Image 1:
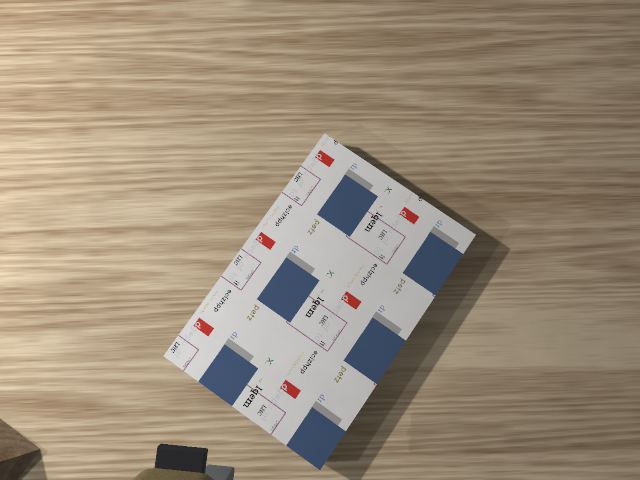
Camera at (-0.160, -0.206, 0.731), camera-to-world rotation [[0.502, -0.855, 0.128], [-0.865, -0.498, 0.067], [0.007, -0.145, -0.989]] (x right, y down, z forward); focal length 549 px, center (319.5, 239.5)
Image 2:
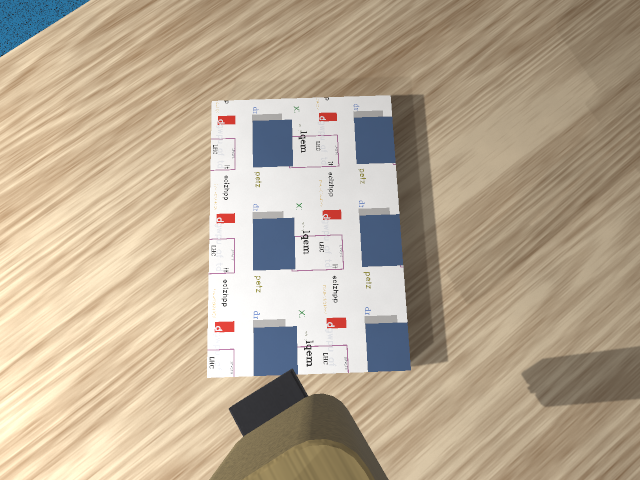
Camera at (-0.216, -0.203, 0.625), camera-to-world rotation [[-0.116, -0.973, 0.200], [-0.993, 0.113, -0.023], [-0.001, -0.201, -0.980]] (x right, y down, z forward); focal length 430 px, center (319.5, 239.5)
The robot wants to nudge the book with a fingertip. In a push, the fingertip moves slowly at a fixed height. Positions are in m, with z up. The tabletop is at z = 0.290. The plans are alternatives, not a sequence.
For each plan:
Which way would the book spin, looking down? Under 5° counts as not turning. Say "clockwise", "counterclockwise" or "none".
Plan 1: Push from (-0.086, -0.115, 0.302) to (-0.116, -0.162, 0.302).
none
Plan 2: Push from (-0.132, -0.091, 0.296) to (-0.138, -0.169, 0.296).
none
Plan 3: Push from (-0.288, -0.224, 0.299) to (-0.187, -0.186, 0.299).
clockwise
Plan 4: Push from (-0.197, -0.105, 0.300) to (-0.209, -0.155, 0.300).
counterclockwise
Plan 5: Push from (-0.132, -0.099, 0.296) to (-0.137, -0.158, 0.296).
none
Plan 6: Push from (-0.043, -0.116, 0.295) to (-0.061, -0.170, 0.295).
clockwise
